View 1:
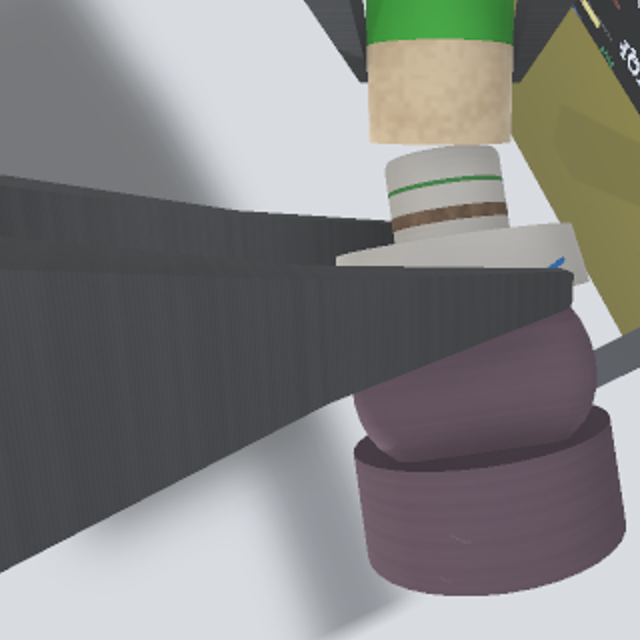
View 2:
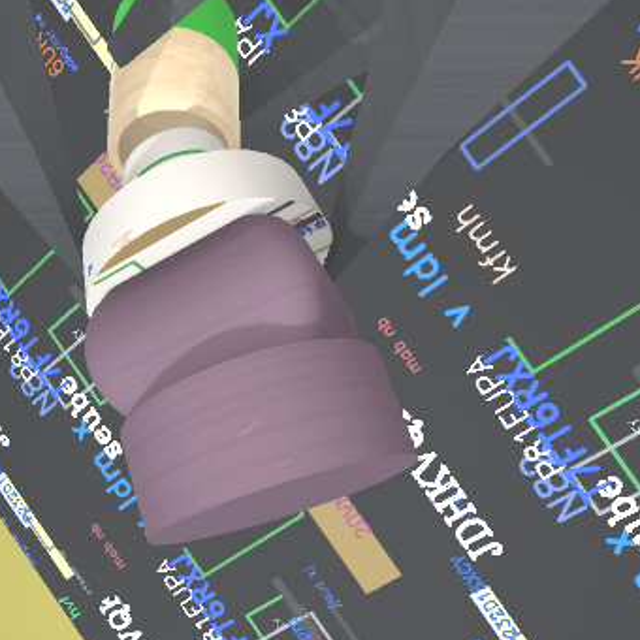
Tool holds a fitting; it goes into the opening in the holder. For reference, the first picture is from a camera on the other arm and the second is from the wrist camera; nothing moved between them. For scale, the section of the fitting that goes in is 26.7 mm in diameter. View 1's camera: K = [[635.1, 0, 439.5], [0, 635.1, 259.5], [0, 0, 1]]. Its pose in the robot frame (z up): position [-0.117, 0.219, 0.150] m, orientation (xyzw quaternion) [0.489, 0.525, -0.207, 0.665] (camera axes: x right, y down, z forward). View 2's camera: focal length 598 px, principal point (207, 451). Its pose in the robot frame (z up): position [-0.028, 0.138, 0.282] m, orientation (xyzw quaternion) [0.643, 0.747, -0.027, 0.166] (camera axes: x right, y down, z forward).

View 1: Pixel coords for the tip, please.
(440, 158)
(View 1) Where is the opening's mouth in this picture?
(440, 141)
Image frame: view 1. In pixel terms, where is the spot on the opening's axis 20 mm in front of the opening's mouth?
(440, 228)
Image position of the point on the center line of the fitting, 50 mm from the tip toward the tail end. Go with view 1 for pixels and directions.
(472, 373)
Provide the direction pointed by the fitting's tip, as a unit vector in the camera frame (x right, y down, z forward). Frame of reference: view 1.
[-0.14, -0.99, 0.02]
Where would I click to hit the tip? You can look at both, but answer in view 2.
(173, 168)
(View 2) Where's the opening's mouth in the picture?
(173, 155)
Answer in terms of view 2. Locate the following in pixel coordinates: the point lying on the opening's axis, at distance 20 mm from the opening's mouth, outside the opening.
(172, 225)
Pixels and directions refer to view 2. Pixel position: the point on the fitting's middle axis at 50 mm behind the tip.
(232, 352)
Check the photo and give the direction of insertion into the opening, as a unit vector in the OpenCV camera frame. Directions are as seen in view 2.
[0.00, -0.96, 0.26]
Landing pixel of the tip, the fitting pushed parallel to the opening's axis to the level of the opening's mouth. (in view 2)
(173, 156)
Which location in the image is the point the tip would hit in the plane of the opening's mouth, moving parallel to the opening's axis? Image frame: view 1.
(440, 141)
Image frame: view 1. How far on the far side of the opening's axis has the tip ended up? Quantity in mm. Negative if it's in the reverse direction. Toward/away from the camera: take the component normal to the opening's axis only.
0.2
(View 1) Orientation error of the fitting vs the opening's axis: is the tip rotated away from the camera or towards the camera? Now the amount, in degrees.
away, 14°
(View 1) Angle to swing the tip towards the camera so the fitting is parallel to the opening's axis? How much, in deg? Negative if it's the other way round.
14
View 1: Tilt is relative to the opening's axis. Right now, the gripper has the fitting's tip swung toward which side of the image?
Left
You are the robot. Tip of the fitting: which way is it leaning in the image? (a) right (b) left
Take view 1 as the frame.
b
